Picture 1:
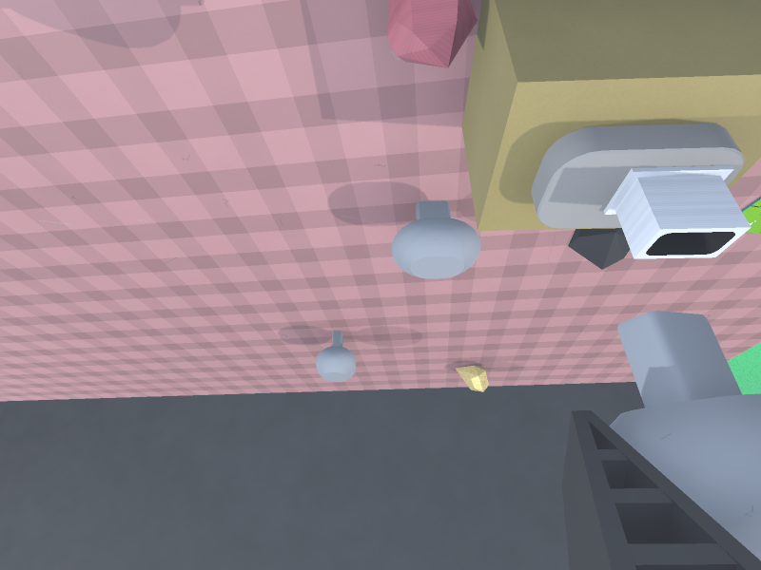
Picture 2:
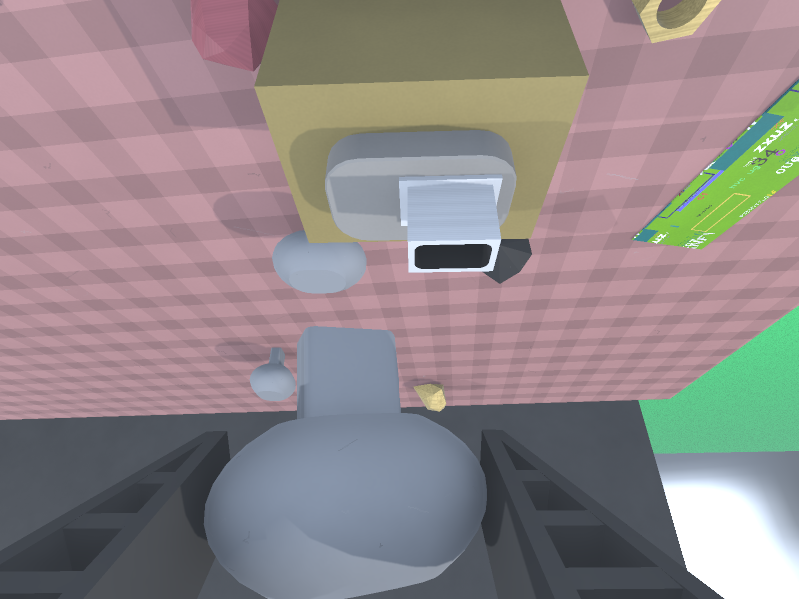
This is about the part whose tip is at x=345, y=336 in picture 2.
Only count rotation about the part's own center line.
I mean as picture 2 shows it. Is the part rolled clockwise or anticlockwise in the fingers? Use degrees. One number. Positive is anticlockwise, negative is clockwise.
-23

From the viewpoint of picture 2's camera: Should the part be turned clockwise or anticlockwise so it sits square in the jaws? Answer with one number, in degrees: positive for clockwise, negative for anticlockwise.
-23

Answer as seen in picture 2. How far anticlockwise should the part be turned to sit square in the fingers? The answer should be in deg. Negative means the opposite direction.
23
